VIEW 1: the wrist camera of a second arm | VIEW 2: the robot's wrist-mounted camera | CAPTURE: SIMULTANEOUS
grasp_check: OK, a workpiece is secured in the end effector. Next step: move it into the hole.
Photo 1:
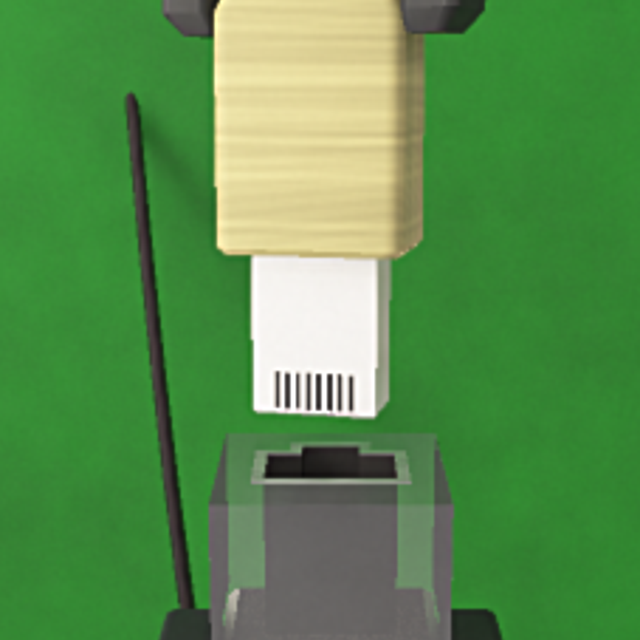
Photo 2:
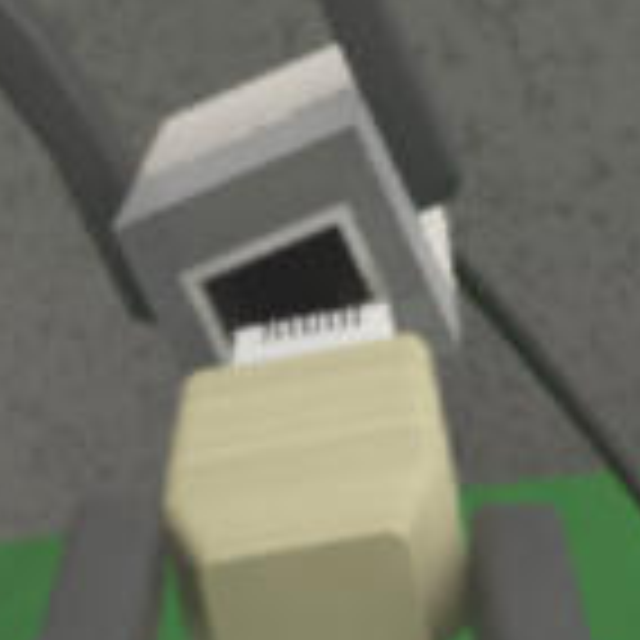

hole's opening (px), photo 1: (330, 466)
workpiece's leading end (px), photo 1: (322, 407)
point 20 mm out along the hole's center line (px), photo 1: (330, 251)
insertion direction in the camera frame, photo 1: [0.00, 0.97, 0.23]
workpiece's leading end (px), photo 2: (320, 356)
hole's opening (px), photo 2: (286, 291)
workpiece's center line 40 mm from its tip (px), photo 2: (316, 598)
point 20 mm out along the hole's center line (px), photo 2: (274, 371)
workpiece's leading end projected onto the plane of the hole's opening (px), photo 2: (321, 339)
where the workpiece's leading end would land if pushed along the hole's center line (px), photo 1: (322, 449)
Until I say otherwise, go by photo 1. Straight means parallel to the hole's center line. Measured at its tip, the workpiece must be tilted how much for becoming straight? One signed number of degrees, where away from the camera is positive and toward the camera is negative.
+3°
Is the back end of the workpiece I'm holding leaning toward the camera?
No.
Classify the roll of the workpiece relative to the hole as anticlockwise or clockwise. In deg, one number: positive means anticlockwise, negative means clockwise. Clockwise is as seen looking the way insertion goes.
-13
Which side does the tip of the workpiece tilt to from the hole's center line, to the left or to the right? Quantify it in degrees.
0°
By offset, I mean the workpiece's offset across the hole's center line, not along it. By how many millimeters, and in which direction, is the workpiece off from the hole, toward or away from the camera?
4.7 mm away from the camera
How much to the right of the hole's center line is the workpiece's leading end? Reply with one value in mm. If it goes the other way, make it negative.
-0.8
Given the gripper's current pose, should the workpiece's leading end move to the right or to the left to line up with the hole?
right
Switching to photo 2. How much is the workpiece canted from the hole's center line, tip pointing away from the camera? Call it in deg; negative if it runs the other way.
-2
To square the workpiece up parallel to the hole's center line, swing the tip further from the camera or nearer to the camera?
further
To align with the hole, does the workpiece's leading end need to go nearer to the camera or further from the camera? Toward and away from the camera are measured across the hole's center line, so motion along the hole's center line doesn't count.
nearer
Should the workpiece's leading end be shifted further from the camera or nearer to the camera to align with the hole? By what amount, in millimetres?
nearer, 3.7 mm
